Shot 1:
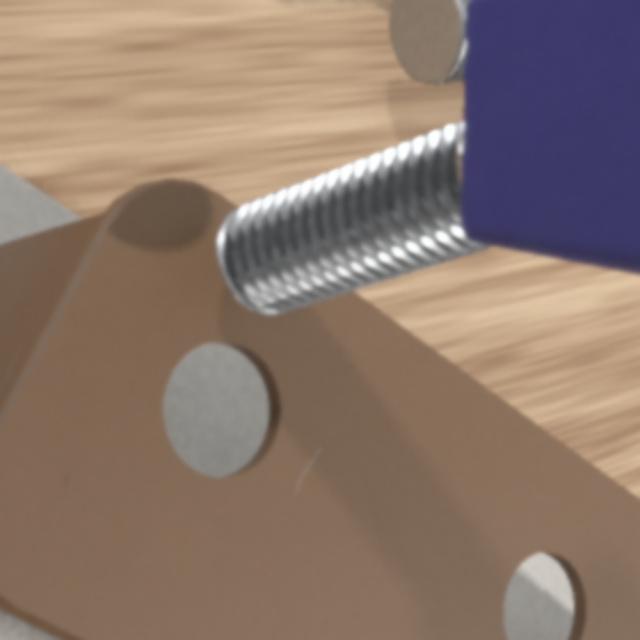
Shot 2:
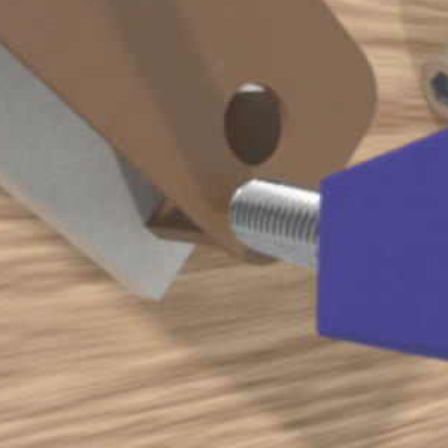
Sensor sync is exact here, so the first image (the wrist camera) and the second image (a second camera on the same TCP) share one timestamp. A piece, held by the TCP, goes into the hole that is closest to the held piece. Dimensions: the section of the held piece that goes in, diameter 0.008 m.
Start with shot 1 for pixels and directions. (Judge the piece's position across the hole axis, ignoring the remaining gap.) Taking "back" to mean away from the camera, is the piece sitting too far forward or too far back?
too far back
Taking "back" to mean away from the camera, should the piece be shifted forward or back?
forward
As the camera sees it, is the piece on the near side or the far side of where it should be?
the far side
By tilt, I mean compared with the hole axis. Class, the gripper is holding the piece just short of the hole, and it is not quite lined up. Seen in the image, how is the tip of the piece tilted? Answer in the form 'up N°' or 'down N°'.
down 5°
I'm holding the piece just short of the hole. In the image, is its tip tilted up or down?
Down
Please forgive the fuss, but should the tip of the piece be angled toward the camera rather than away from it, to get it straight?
No
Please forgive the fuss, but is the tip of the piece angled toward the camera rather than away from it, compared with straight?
Yes
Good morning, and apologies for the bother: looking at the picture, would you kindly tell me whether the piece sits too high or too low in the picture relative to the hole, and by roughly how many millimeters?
Too high, by 9.8 mm
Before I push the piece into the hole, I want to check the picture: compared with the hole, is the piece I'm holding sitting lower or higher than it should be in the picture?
higher
